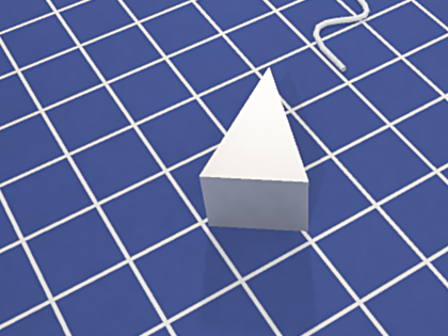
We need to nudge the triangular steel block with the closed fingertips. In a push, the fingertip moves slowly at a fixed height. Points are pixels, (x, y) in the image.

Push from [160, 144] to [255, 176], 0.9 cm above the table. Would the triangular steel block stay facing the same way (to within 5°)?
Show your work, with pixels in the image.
In the image, it goes mostly right.
The center of mass is at [261, 165]. Projected to the push's height, it's at [262, 179].
The push's line passes through the center of mass.
Pushing right, through the center of mass, slides it with almost no turn.
Answer: Yes.
